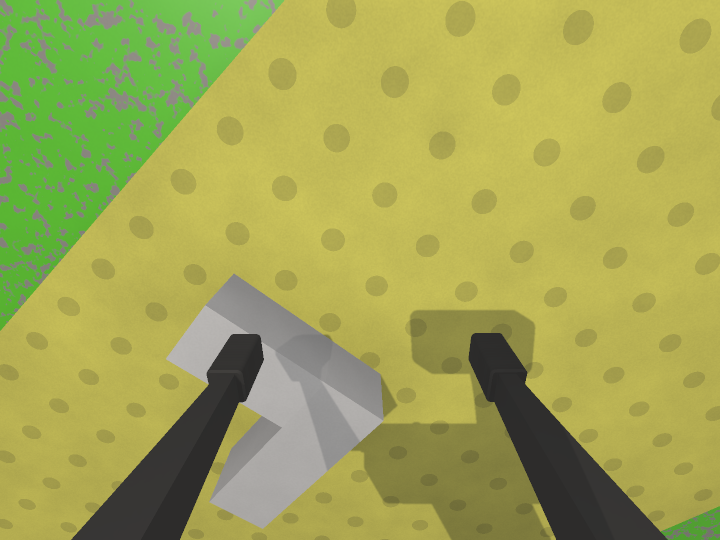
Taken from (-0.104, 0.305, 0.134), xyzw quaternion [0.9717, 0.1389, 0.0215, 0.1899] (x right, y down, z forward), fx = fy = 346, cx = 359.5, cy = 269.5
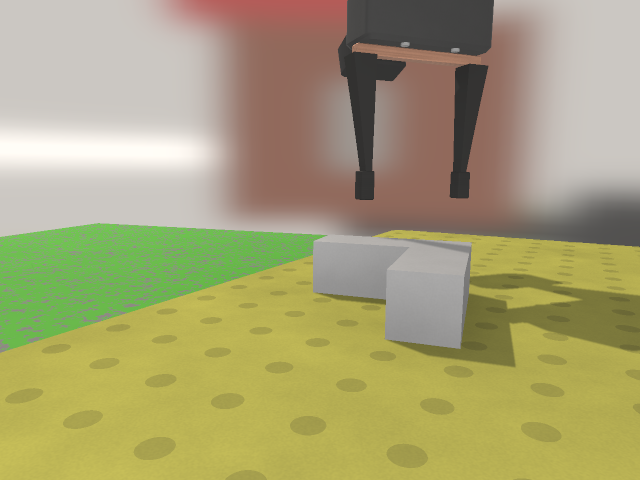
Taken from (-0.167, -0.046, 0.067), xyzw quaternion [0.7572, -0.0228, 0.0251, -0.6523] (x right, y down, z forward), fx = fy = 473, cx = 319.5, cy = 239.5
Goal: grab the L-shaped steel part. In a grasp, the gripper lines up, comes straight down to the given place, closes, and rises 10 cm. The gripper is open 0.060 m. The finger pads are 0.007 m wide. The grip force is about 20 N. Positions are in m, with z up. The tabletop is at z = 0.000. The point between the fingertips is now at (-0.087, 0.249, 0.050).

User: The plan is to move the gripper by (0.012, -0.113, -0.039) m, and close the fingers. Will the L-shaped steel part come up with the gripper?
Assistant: No

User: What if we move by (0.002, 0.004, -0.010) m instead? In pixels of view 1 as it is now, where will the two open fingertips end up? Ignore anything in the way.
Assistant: (280, 321) and (472, 321)

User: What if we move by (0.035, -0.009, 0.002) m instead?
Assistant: (367, 403) and (566, 403)

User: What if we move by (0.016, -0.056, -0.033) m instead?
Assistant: (296, 415) and (432, 415)

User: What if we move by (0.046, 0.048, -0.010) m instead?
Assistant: (463, 228) and (680, 226)
